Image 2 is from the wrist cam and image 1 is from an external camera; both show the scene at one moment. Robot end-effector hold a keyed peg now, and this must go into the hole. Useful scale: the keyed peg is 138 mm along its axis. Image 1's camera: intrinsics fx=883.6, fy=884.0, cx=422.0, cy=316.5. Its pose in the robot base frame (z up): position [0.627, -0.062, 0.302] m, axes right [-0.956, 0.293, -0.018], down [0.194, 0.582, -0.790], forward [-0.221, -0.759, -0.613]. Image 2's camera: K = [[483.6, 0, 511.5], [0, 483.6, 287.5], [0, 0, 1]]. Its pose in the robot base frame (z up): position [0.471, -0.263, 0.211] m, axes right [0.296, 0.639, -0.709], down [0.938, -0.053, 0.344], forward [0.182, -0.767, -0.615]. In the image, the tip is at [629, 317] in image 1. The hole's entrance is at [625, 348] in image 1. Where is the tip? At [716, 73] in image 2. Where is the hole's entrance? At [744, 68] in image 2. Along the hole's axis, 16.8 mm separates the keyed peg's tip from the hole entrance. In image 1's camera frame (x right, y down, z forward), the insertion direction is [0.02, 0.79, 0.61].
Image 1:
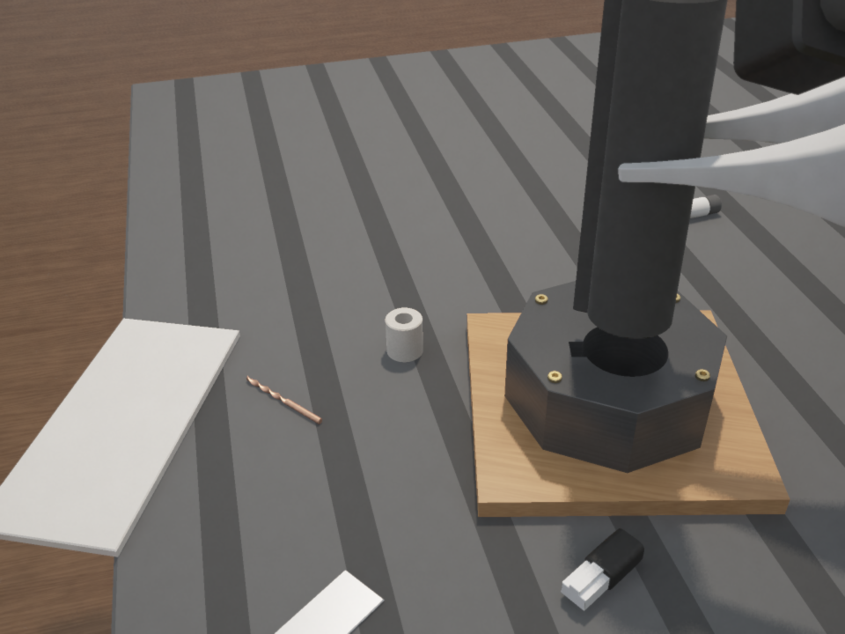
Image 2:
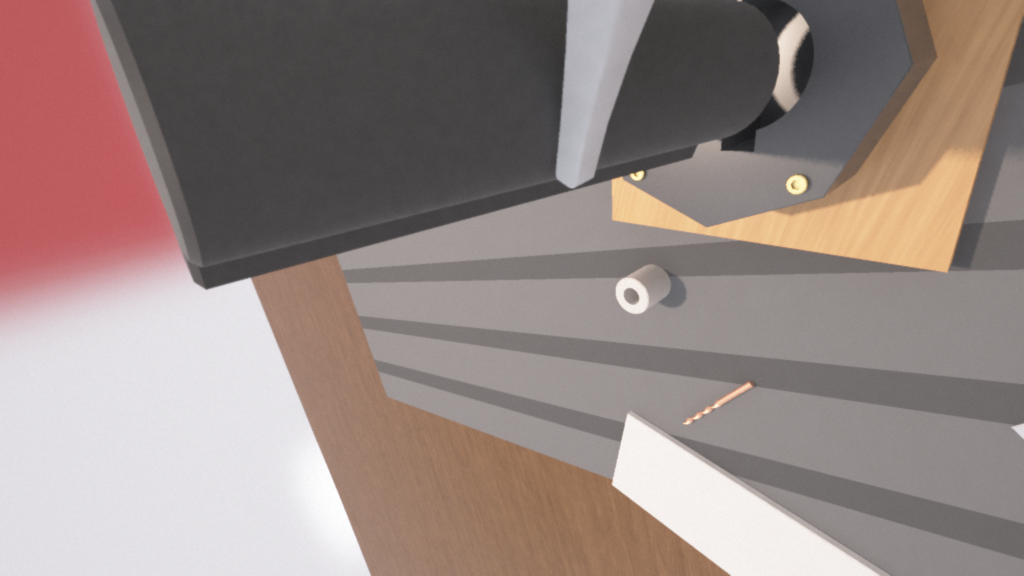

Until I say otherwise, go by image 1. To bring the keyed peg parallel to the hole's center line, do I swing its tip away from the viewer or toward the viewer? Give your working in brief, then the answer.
If it were straight, the keyed peg would be seen about 53° from end-on
It's seen about 59° from end-on
Its back end leans 59 - 53 = 6° away from the viewer, so its tip points toward the viewer
Final answer: away

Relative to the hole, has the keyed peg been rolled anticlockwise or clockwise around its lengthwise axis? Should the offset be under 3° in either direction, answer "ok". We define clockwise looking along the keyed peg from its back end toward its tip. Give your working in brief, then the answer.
Across its tip, its midline runs from [584, 308] to [675, 327]
Matched to the hole, that would run from [583, 317] to [674, 317]
So it's rolled about 24° clockwise
Final answer: clockwise

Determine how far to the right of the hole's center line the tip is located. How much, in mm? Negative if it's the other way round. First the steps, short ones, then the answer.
Tip at [629, 317], hole at [625, 348]
Gap along the axis ≈ 16.8 mm
Pushed straight in, it lands at [624, 347]
Its miss has a component of 1.0 px to the left
Scale that way ≈ 2.28 px/mm
Offset = 1.0 / 2.28 = 0.4 mm
Final answer: -0.4

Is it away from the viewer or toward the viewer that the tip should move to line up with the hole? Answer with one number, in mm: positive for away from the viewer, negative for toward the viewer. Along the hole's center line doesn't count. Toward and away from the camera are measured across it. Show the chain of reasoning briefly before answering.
Image 1: tip at [629, 317], hole at [625, 348]
Image 2: tip at [716, 73], hole at [744, 68]
Let g be the gap along the axis, d the offset away from image 1's camera, and s the offset to the right in image 1
s ≈ -0.4 mm
In image 1 it looks 13.7 mm out along the axis: 0.78 g + 0.63 d = 13.7
In image 2 it looks 7.3 mm out along the axis: 0.37 g + 0.87 d - 0.31 s = 7.3
Solving: g = 16.6 mm, d = 1.2 mm
Final answer: -1.2

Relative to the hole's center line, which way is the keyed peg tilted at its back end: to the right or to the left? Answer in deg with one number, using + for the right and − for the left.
-1
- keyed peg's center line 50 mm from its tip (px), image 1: [643, 213]
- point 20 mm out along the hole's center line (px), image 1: [630, 313]
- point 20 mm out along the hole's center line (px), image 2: [715, 73]
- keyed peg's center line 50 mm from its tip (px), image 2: [597, 86]
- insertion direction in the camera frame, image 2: [0.71, -0.34, 0.62]
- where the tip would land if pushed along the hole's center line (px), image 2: [740, 69]

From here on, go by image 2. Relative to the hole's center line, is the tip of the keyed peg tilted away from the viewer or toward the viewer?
toward

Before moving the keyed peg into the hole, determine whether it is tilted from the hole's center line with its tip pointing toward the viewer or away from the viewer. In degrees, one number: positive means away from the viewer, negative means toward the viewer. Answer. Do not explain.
-6
